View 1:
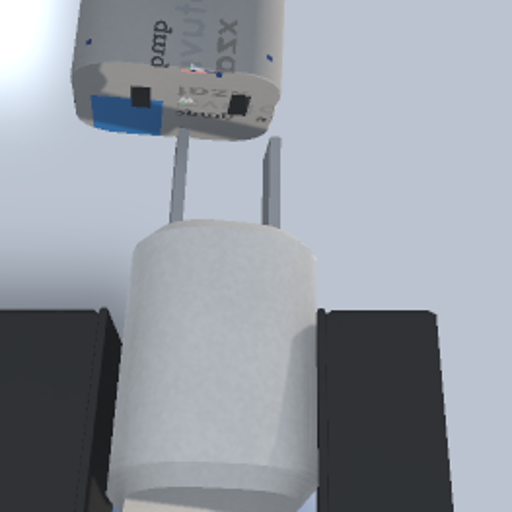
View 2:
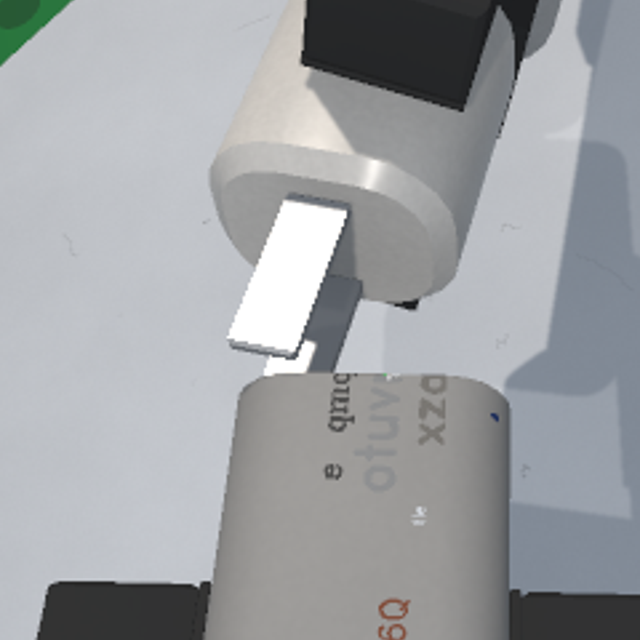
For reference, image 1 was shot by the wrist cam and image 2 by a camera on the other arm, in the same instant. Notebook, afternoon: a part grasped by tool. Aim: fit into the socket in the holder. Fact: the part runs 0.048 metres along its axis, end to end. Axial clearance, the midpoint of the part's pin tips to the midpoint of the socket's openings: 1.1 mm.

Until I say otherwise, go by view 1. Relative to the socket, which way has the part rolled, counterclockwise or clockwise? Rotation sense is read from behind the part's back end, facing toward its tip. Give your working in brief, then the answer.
Across its tip, its midline runs from (177, 137) to (277, 147)
Matched to the socket, that would run from (177, 138) to (277, 146)
So it's rolled about 2° clockwise
=> clockwise
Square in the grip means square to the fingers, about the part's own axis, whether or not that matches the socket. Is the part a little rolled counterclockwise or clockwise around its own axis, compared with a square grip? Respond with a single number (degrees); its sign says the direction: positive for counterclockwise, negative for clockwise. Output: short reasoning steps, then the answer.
Across its tip, its midline runs from (177, 137) to (277, 147)
Square in the fingers, that would run from (177, 142) to (277, 142)
So it's rolled about 11° clockwise
=> -11
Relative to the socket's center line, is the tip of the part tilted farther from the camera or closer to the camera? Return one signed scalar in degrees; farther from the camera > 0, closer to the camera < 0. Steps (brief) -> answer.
If it were straight, the part would be seen about 71° from end-on
It's seen about 58° from end-on
Its back end leans 71 - 58 = 13° closer to the camera, so its tip points farther from the camera
=> +13
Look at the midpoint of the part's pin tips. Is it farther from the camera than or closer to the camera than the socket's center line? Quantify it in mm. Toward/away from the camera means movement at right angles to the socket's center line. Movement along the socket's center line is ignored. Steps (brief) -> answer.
View 1: tip at (227, 142), socket at (190, 101)
View 2: tip at (271, 389), socket at (398, 433)
Let g be the gap along the axis, d the offset away from view 1's camera, and s the offset to the right in view 1
s ≈ 5.4 mm
In view 1 it looks 5.4 mm out along the axis: 0.93 g + 0.37 d - 0.01 s = 5.4
In view 2 it looks -12.0 mm across the axis (right is positive): -1.0 d - 0.02 s = -12.0
Solving: g = 1.1 mm, d = 11.9 mm
=> 11.9 mm farther
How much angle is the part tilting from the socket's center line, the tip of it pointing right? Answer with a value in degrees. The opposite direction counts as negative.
0
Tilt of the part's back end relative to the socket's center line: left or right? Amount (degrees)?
0°
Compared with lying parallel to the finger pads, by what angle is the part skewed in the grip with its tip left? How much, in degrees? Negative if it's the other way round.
0
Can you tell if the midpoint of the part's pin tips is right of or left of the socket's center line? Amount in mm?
5.4 mm right
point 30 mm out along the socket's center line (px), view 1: (171, 337)
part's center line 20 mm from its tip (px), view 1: (221, 274)
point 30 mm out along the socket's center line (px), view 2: (413, 190)
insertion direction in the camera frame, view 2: [-0.02, 0.81, -0.59]
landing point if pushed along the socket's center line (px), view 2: (269, 399)
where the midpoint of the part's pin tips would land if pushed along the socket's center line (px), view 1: (227, 134)
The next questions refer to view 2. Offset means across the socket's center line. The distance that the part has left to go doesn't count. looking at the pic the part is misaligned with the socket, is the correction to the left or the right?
to the right
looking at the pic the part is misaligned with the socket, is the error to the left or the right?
to the left
